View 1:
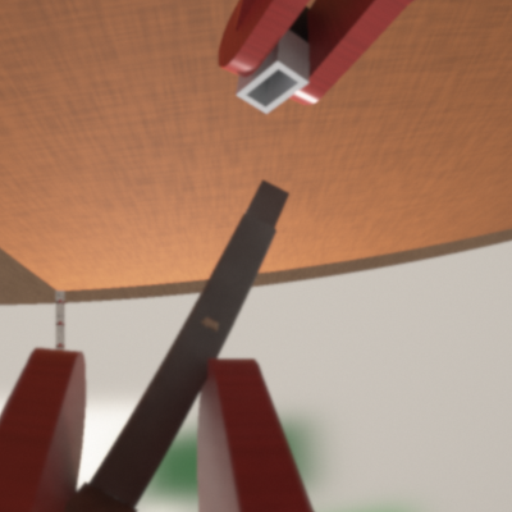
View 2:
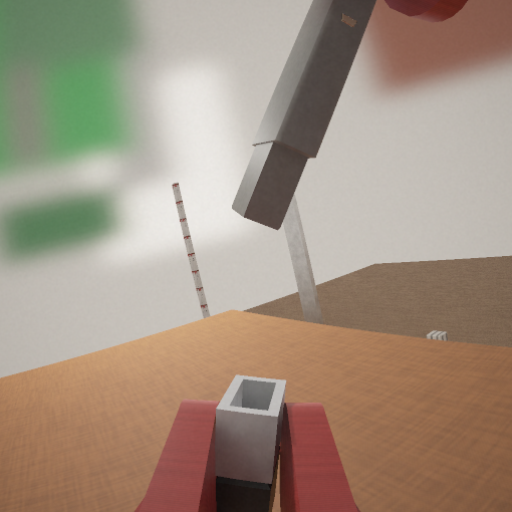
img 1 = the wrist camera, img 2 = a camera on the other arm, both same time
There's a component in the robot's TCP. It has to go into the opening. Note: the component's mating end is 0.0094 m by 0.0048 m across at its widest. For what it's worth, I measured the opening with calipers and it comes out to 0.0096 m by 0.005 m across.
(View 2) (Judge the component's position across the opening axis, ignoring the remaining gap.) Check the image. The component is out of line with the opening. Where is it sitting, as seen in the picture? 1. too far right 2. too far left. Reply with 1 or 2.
2
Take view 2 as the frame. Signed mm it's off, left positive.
1.6 mm
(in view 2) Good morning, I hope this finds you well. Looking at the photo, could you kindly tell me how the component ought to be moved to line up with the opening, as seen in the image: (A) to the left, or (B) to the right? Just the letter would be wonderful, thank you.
B
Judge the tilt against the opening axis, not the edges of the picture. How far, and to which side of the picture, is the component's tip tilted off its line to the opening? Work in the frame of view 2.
18° to the left
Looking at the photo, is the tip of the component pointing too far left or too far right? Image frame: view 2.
It's pointing too far left.
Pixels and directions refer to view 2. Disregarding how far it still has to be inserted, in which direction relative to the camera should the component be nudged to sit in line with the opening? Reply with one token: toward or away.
toward
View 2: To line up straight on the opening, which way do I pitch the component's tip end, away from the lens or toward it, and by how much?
Toward the lens, 4°
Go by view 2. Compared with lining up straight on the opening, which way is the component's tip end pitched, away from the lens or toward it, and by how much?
Away from the lens, 4°
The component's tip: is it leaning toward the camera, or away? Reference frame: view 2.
away
